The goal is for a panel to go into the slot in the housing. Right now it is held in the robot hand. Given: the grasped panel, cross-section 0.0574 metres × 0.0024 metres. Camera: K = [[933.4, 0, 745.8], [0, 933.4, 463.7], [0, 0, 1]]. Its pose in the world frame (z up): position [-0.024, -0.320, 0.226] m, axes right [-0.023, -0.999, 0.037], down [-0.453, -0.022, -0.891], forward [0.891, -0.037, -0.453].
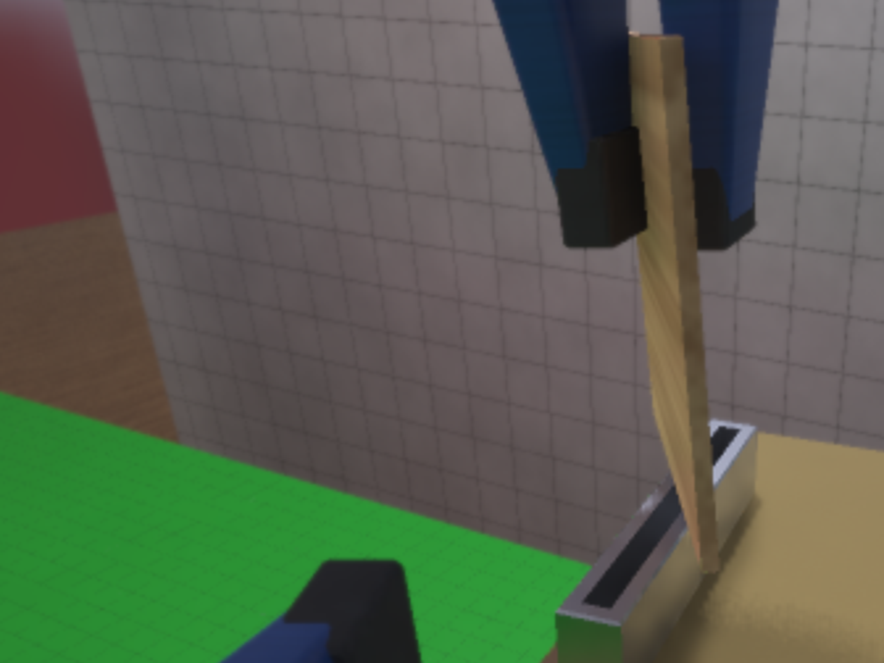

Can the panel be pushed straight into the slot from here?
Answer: No. Swing the panel's rear end 5° to the right, pivoting on its leading end. Twist it 28° clockwise, as seen from its rear end. Shift the panel 1.0 mm to the left and 2.6 mm nearer to the camera. Then slide it straight in.

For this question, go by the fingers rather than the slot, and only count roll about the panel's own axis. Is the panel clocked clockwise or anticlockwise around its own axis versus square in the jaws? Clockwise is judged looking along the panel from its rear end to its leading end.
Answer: anticlockwise

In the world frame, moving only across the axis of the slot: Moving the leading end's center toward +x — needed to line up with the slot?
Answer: no

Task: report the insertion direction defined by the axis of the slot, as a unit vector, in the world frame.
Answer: [0.00, 0.00, -1.00]

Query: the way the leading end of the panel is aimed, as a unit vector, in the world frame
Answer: [-0.03, -0.08, -1.00]

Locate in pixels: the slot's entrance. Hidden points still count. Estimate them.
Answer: (674, 501)

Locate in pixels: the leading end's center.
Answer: (681, 479)

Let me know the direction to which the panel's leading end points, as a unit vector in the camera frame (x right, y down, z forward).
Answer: [0.05, 0.90, 0.43]

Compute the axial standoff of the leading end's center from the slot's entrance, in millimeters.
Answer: 2.6 mm

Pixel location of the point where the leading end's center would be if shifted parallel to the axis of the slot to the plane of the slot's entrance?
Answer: (680, 493)
